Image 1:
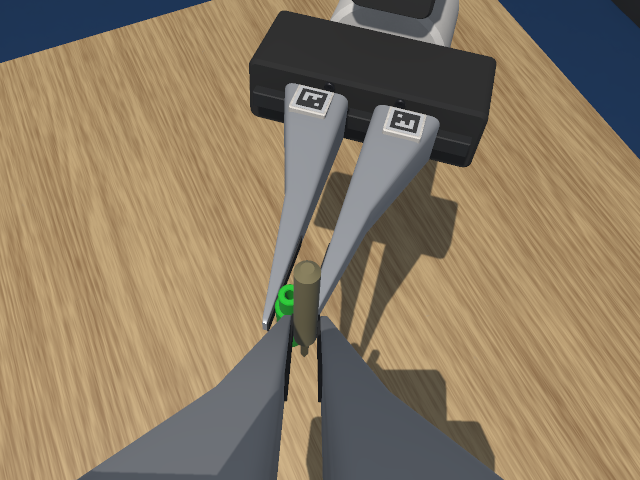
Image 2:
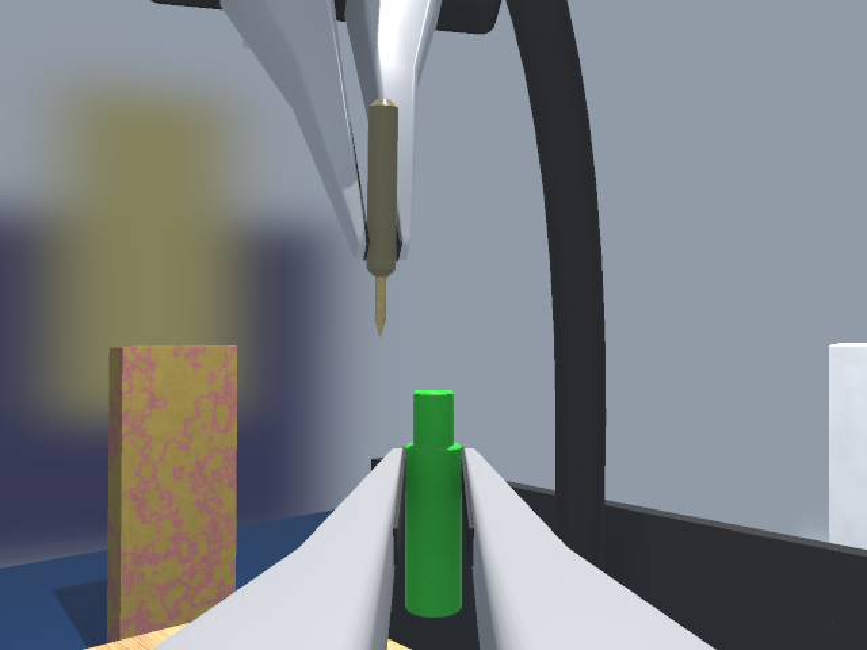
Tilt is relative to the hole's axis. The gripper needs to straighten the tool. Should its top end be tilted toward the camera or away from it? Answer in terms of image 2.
away

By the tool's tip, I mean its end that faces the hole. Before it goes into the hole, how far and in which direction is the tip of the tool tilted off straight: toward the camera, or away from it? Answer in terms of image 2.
6° away from the camera

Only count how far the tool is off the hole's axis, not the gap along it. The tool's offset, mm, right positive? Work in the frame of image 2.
-11.2 mm

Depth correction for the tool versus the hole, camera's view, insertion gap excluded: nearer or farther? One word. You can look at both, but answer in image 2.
nearer
